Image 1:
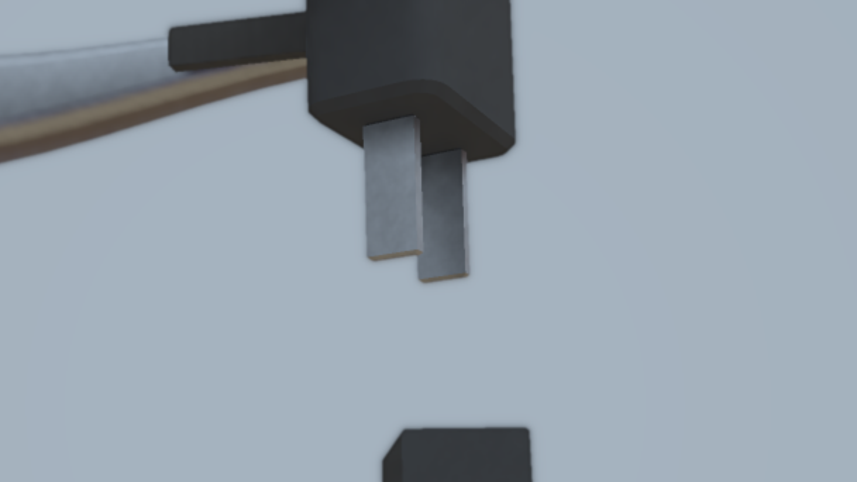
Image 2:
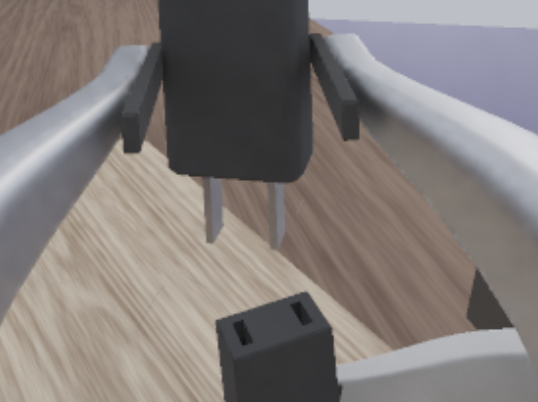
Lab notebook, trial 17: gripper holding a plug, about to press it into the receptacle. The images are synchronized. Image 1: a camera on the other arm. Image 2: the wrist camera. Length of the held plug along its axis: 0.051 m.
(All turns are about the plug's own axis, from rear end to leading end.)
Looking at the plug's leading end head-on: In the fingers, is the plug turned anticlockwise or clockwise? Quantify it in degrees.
anticlockwise, 17 degrees
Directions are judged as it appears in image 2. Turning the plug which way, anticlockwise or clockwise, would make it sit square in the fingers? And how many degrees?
anticlockwise, 17 degrees
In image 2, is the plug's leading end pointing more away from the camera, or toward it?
away
